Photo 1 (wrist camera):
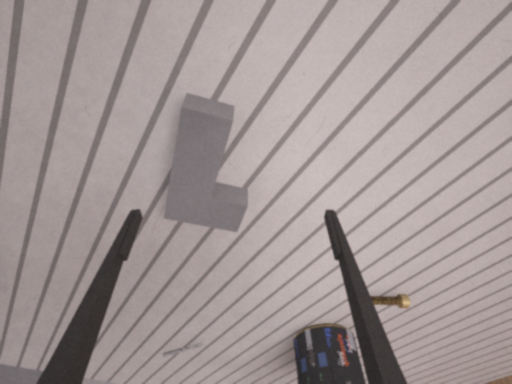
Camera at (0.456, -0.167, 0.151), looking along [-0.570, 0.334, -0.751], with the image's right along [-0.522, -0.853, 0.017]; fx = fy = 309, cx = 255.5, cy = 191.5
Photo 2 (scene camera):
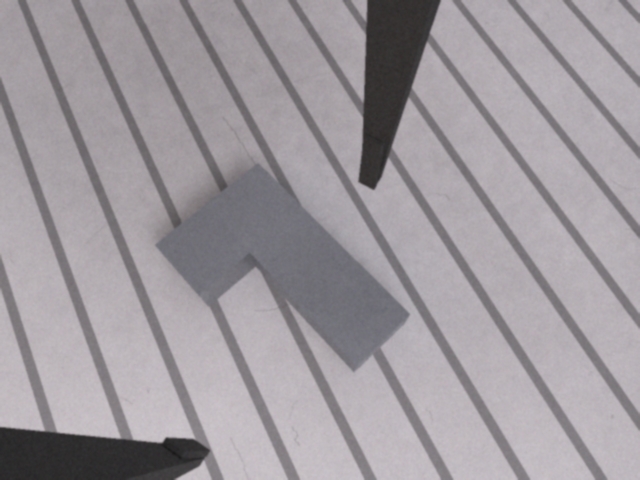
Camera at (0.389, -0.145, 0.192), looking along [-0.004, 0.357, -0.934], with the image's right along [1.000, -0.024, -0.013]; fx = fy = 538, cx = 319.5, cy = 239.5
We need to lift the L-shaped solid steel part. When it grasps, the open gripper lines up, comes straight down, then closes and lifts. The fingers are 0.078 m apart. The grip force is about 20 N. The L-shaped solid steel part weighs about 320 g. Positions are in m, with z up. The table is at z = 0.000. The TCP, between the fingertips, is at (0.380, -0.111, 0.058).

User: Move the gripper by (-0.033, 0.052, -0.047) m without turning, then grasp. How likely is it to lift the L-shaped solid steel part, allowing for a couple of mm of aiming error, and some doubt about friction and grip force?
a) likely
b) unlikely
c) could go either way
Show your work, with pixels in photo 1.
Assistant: Open fingertips: (139, 222) and (258, 222)
Their height above the table: 0.011 m
Way in: clear.
The fingers overlap it by 0.005 m from their tips.
They meet a corner or a slope.
That's too steep for friction to hold.
Answer: b

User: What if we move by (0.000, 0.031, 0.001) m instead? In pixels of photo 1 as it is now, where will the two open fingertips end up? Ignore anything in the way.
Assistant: (92, 239) and (263, 238)

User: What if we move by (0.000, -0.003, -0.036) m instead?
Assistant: (164, 160) and (316, 161)

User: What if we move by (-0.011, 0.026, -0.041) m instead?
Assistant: (141, 190) and (277, 190)

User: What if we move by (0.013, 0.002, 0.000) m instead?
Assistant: (114, 196) and (307, 196)
